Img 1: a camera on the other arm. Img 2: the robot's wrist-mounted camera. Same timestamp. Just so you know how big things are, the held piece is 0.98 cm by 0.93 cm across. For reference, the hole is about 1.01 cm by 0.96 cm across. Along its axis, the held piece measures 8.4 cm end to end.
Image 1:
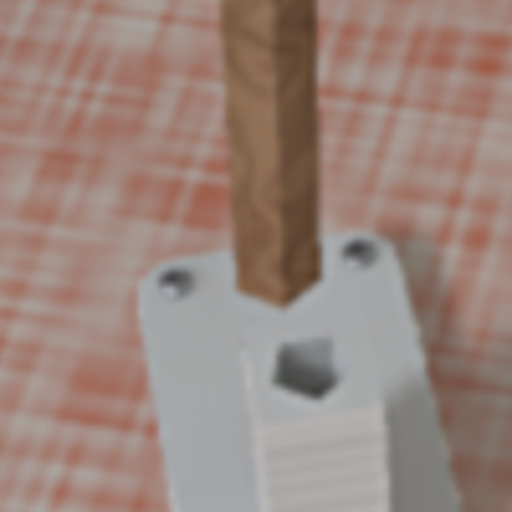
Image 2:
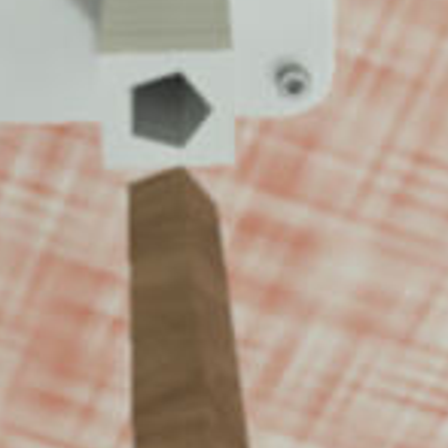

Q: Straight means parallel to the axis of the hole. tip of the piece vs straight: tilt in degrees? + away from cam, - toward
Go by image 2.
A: +2°
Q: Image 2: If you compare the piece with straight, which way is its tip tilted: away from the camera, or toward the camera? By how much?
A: Away from the camera, 2 degrees
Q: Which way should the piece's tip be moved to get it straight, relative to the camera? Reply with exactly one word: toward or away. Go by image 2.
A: toward
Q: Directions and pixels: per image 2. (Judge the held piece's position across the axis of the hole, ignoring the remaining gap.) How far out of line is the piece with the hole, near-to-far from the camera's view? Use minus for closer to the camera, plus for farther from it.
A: +3.0 mm
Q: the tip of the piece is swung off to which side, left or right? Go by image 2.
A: left
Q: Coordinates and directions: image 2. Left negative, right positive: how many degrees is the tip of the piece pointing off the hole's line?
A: -2°
